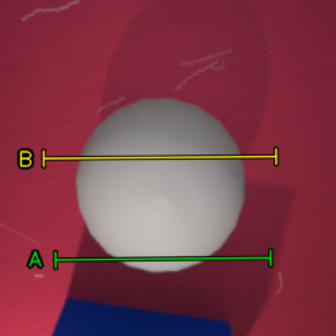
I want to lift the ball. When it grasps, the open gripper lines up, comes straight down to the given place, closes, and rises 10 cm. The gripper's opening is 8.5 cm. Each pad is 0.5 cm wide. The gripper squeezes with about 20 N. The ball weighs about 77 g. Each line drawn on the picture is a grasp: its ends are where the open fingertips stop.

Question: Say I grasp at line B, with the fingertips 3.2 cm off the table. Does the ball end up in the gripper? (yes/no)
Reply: yes
